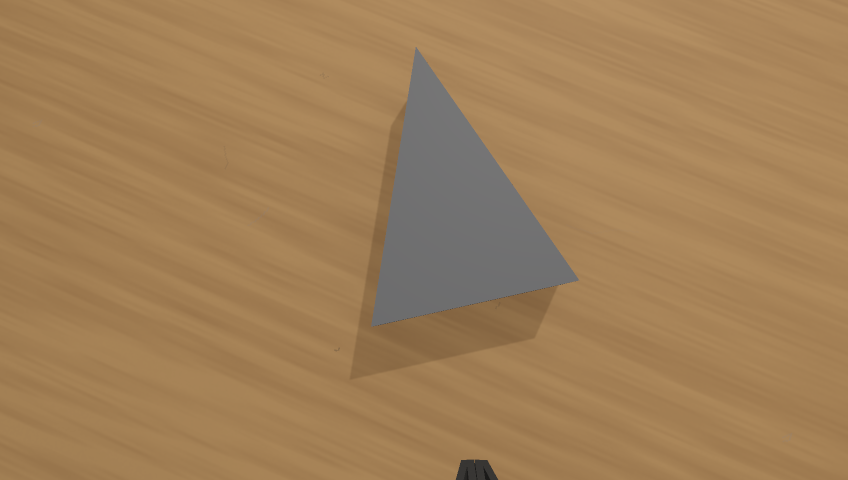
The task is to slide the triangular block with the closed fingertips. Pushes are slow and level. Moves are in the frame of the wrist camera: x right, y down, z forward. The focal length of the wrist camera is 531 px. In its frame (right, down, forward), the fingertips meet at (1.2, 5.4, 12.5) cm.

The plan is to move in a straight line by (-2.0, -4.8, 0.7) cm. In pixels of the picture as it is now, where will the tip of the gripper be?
(389, 264)

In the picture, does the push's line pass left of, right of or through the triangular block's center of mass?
Left of it

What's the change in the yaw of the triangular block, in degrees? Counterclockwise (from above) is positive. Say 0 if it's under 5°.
-25
